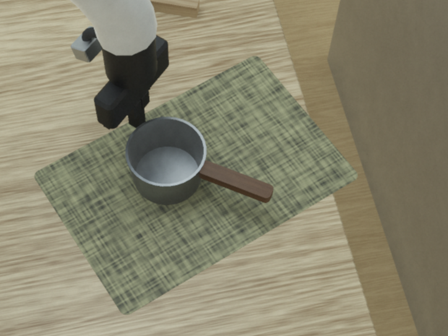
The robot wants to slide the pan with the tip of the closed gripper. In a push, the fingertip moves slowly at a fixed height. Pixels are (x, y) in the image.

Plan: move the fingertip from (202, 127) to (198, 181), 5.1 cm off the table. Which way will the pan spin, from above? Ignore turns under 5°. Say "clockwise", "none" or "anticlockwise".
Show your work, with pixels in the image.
In the image, it goes mostly down.
The center of mass is at (171, 166). Projected to the push's height, it's at (170, 158).
The push's line passes right of the center of mass.
Pushing down, right of the center of mass, turns it clockwise.
Answer: clockwise
